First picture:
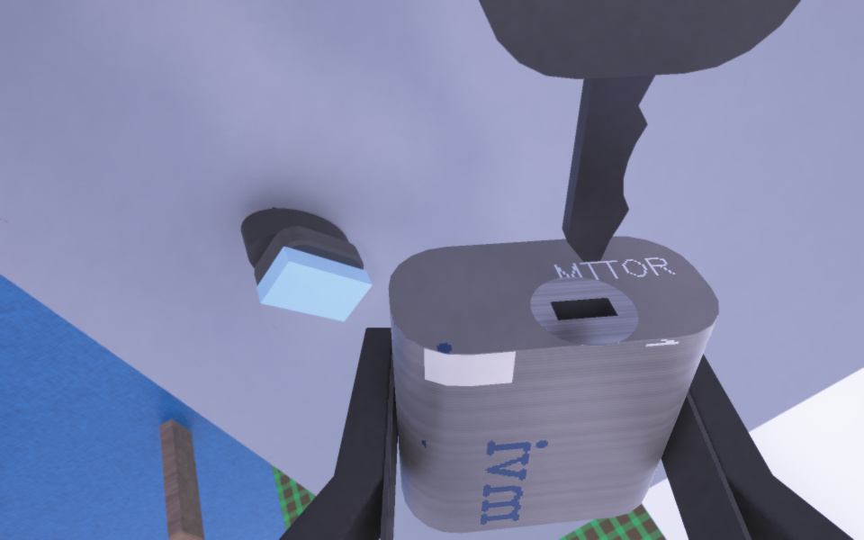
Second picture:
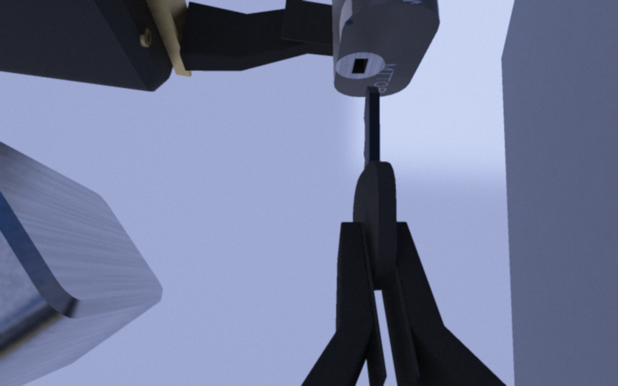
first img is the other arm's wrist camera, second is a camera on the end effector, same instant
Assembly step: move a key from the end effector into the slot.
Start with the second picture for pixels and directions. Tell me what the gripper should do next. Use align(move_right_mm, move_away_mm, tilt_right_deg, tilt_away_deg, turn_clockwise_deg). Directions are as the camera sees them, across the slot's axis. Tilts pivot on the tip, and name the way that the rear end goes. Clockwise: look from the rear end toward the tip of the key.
align(-2.7, -1.1, 2, 2, -3)
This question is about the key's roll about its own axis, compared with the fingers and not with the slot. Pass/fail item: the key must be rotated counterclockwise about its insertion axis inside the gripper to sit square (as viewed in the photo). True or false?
True
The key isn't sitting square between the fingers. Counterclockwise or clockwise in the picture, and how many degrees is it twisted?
Clockwise, 3°
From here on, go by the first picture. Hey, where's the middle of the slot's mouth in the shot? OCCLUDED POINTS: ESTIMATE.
[583, 309]
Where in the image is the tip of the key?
[588, 254]
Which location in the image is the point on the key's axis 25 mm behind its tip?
[631, 29]
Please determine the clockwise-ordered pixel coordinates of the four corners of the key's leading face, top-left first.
[577, 248], [594, 247], [600, 261], [583, 262]
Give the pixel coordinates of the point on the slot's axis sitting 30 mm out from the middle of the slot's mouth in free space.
[638, 43]
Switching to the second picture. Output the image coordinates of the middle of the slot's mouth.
[359, 66]
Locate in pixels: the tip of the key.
[371, 88]
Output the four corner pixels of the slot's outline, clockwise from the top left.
[355, 58], [368, 58], [364, 73], [351, 73]
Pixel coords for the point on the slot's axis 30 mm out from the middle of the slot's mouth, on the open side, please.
[364, 180]
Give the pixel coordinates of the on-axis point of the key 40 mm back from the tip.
[371, 248]
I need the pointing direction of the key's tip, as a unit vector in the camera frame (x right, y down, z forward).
[0.05, -0.96, 0.26]
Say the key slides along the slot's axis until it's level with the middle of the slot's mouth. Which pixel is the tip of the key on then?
[370, 67]
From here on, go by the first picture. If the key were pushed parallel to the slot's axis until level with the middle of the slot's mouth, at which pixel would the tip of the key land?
[581, 293]
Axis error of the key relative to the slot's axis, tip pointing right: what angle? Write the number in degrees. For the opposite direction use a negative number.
0
